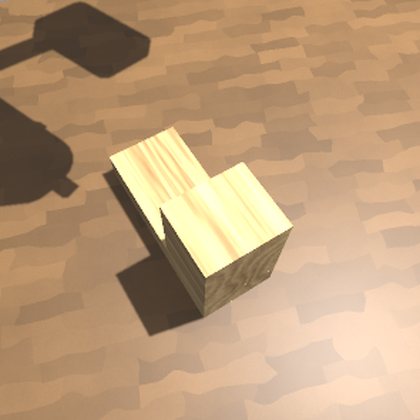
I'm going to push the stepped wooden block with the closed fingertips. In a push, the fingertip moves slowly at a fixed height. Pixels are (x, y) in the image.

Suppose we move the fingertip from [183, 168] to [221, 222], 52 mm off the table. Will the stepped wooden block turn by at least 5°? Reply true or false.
false
